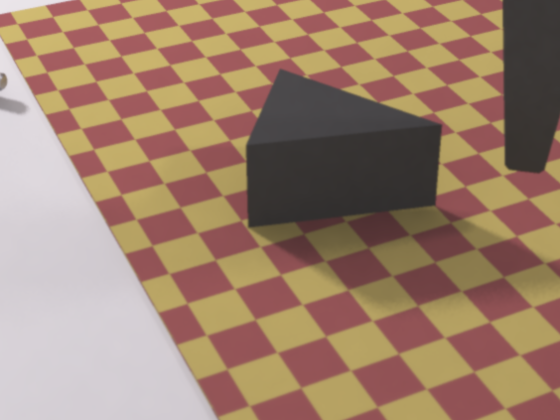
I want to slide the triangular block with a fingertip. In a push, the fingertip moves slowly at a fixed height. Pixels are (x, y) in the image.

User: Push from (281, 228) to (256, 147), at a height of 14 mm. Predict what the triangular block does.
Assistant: It slides, and turns clockwise by about 50° (seen from above).
